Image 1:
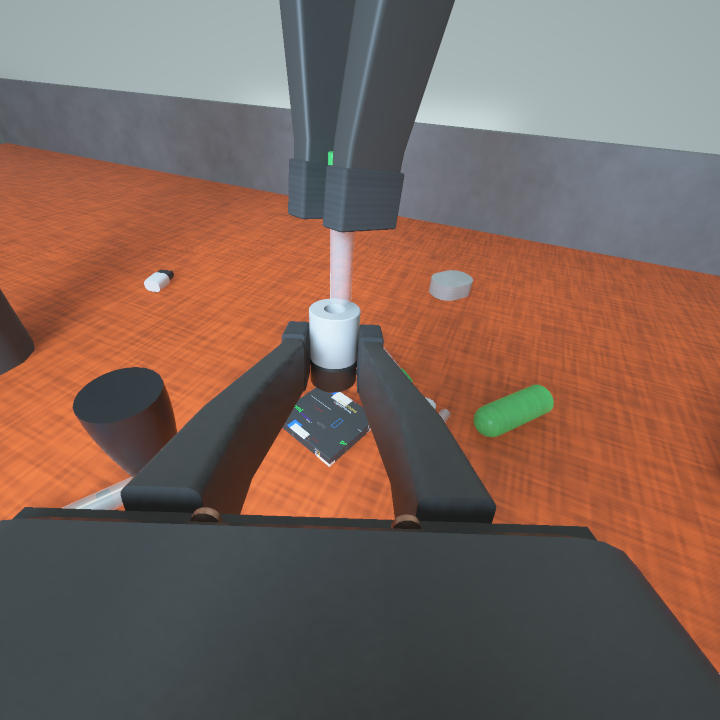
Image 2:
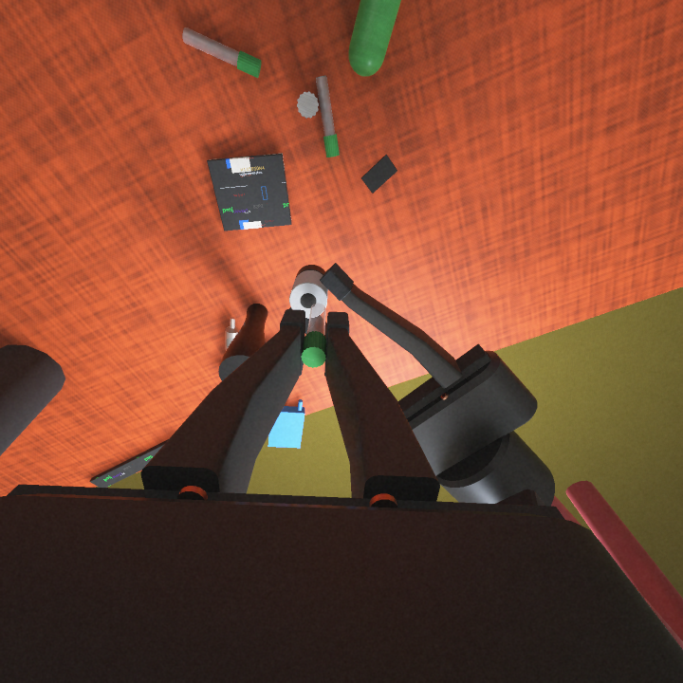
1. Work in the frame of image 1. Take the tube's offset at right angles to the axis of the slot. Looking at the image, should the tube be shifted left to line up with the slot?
Yes
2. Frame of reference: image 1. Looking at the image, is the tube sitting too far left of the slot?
No
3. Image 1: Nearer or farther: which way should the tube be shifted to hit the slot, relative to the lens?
Farther
